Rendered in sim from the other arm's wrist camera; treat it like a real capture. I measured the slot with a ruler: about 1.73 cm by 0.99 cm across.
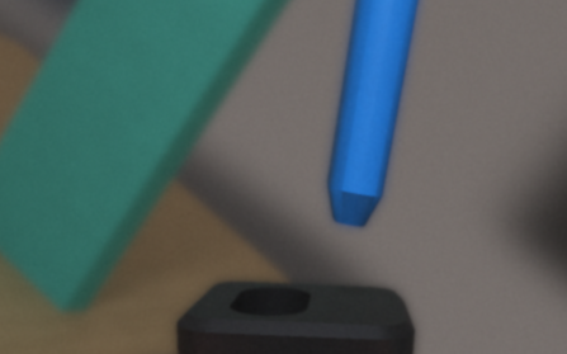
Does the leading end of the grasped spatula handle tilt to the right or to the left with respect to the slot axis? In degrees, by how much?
7 degrees left
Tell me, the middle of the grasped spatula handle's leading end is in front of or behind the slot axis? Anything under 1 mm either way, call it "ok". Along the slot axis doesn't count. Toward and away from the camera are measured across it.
in front
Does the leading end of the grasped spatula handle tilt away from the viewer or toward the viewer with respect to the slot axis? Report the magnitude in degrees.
1 degree away
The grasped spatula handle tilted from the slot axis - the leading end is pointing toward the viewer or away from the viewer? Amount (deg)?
1 degree away
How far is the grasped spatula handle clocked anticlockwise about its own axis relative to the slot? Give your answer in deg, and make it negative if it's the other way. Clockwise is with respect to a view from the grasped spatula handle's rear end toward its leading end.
5
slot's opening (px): (272, 300)
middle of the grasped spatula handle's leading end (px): (347, 222)
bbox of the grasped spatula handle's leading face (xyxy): [331, 216, 365, 227]
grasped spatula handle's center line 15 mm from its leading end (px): (369, 93)
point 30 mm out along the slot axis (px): (274, 53)
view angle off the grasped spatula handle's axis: 84 degrees
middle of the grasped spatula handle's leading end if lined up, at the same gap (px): (272, 216)
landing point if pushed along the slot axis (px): (344, 308)
